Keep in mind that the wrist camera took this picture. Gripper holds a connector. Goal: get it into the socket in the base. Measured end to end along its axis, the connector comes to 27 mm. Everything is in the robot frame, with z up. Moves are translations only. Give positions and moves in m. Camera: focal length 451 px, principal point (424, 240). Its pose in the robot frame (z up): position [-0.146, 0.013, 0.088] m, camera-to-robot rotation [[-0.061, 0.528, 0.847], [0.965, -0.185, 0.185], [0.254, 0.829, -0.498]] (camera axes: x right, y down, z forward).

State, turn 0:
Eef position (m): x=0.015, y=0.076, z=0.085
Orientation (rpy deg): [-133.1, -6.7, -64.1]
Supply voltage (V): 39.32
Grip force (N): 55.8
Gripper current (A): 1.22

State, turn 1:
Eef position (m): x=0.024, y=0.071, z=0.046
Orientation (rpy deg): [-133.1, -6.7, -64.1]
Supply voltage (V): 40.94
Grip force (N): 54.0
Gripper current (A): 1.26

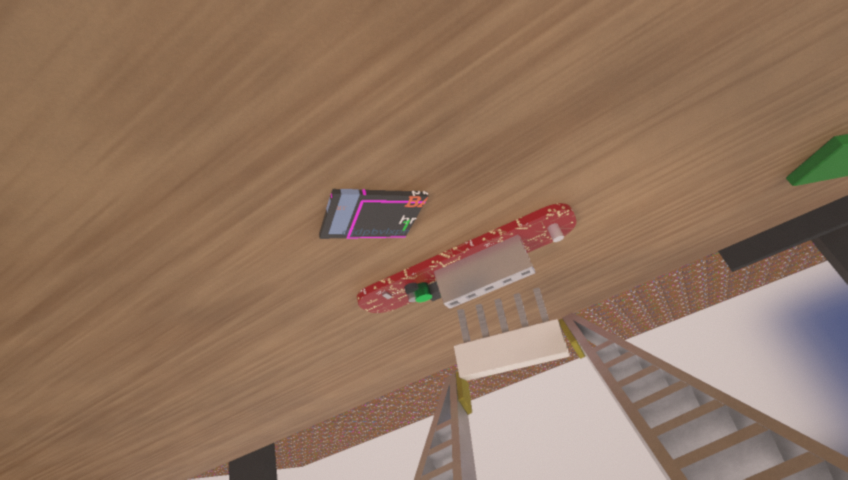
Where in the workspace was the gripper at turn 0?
x=0.015, y=0.076, z=0.085

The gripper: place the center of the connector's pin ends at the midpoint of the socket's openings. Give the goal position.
x=0.023, y=0.069, z=0.041

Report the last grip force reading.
54.0 N
